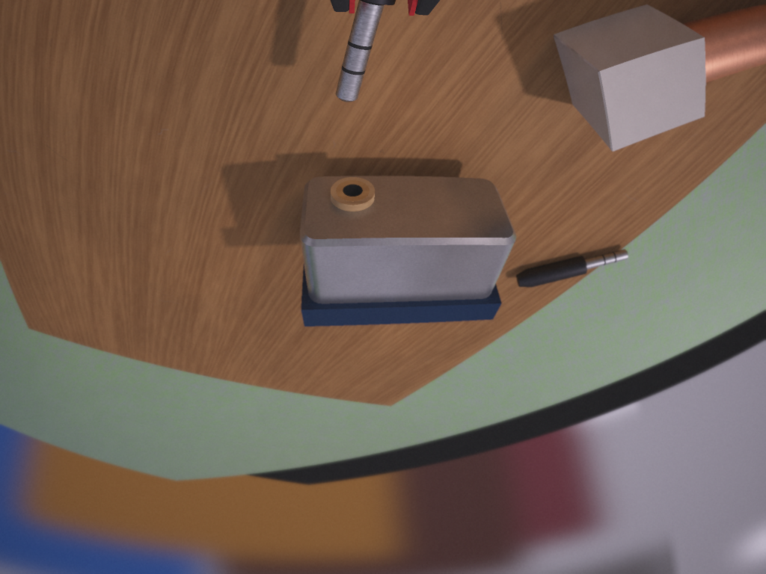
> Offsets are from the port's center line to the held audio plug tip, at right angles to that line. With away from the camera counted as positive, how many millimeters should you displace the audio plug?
2 mm
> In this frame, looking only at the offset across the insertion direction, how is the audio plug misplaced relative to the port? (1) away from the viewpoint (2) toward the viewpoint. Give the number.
2
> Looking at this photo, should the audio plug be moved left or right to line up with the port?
It should be moved right.
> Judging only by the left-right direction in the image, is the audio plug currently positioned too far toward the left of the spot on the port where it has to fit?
Yes
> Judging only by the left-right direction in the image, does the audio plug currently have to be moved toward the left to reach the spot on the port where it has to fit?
No
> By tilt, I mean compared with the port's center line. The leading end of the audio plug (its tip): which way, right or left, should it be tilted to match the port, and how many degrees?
Right, 12°
